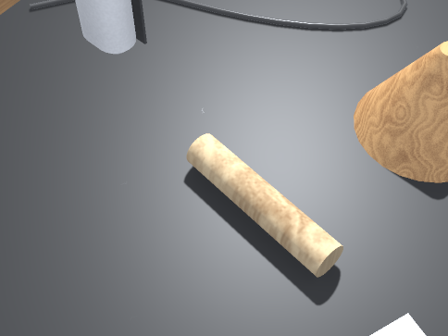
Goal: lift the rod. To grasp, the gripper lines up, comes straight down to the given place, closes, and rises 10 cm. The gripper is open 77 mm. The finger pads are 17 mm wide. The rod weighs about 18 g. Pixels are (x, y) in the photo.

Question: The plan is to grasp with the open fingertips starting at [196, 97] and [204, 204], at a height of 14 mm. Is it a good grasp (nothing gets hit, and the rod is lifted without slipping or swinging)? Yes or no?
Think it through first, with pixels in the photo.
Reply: Way in: clear.
The fingers overlap it by 6 mm from their tips.
They meet a corner or a slope.
That's too steep for friction to hold.
Answer: No
